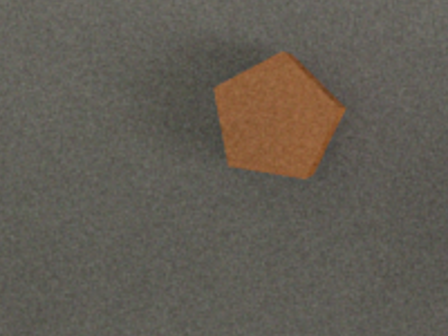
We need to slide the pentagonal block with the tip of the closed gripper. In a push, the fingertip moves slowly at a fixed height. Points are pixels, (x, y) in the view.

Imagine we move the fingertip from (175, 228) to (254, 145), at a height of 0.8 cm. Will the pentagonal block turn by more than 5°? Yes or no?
No
